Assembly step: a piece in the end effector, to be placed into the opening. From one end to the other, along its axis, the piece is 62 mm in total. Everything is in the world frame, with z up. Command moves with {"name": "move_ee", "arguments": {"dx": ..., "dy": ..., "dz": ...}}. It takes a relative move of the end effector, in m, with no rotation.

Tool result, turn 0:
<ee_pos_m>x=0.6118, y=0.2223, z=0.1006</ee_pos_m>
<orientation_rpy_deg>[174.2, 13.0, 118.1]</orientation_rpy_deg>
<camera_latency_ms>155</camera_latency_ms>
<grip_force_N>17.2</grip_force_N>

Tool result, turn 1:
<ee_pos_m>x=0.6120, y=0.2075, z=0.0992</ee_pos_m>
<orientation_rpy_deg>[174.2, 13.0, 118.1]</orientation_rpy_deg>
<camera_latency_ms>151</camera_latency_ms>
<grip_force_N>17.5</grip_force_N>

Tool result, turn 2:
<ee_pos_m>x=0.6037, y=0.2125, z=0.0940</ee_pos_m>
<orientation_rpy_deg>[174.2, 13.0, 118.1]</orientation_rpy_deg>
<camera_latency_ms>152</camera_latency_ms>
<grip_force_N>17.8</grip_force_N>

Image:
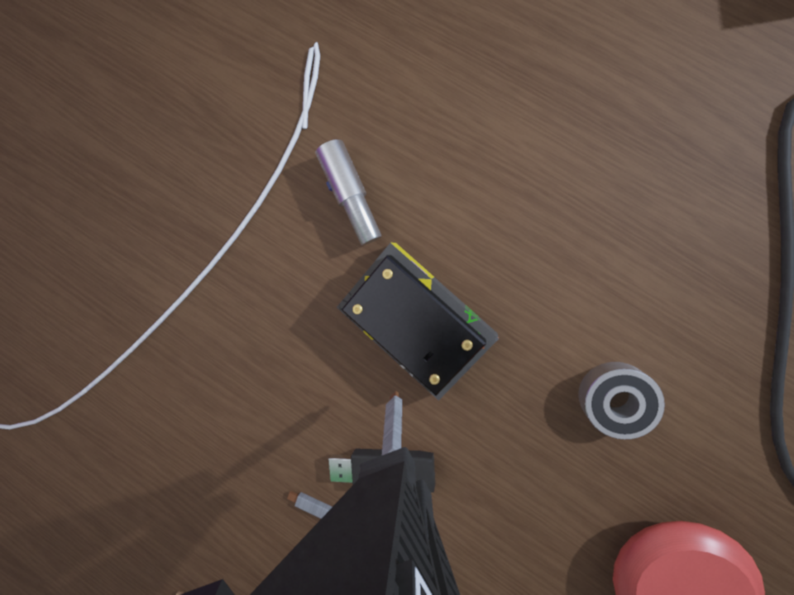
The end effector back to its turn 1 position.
{"name": "move_ee", "arguments": {"dx": 0.0083, "dy": -0.0050, "dz": 0.0052}}
